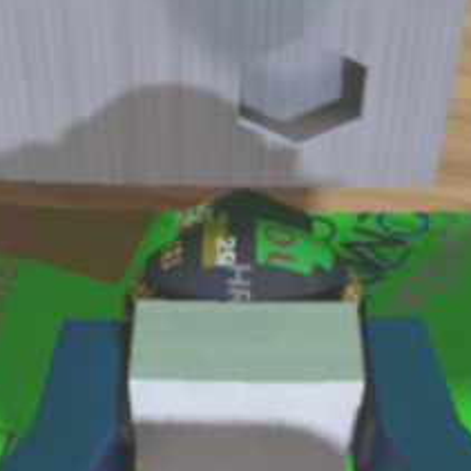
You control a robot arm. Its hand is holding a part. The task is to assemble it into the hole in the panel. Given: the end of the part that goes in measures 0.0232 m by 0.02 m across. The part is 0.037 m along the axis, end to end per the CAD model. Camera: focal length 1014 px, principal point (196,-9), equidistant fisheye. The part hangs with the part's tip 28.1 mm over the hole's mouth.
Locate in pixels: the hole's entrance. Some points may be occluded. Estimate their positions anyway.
(302,95)

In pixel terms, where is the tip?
(243,238)

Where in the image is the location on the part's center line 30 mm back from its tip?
(243,401)

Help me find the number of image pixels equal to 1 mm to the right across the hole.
5.9

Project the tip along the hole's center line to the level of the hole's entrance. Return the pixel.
(243,119)

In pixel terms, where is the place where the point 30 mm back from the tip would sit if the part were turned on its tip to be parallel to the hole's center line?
(243,401)

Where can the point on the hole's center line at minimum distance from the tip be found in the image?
(311,214)

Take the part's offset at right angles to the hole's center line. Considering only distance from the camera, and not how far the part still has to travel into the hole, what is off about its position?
It is too far from the camera

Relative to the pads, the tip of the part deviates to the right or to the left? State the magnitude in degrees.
Right, 1.5 degrees
